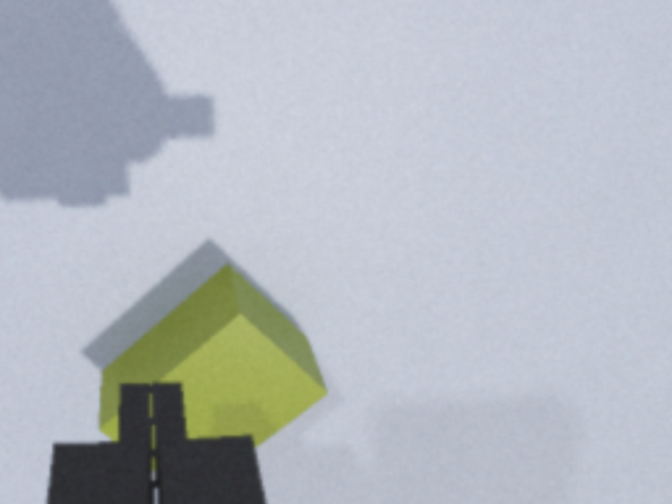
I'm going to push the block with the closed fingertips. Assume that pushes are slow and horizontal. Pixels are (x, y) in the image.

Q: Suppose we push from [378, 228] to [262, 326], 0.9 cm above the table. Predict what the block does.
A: It slides along with almost no turn.
